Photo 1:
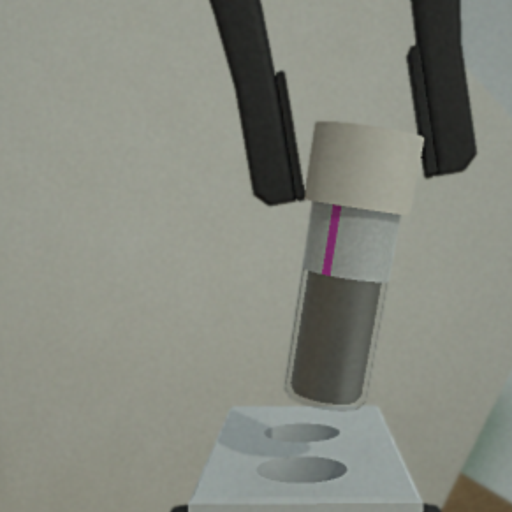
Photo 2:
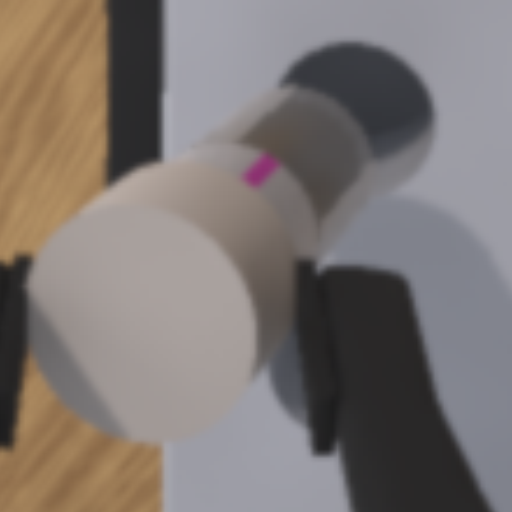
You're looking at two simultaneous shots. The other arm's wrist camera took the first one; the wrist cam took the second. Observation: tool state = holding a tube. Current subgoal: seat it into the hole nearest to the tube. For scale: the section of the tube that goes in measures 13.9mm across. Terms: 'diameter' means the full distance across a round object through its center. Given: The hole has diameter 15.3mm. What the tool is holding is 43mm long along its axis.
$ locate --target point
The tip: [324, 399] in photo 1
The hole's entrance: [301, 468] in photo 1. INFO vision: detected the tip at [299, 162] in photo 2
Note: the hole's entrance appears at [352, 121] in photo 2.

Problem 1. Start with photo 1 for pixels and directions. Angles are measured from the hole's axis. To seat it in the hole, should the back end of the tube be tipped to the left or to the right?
left
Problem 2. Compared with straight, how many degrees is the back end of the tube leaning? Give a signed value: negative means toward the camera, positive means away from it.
-4°
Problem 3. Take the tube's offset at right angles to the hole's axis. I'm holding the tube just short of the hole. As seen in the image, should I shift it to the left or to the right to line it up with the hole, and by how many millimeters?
To the left, 3.8 mm
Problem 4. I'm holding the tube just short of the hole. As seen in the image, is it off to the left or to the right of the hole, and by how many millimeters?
To the right, 3.8 mm
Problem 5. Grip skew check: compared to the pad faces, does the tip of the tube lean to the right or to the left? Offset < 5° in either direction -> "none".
Left
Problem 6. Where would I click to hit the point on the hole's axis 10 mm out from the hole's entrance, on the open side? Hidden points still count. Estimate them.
[301, 410]
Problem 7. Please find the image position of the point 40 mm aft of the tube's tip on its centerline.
[366, 149]
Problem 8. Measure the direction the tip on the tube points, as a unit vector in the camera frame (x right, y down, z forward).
[-0.15, 0.96, 0.24]
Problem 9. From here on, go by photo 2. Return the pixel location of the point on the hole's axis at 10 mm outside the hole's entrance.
[344, 157]
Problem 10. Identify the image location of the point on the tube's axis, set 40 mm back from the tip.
[150, 311]
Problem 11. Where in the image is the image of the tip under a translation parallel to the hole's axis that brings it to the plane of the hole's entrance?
[311, 119]
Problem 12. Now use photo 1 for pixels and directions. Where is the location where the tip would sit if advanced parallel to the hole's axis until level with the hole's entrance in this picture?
[324, 468]
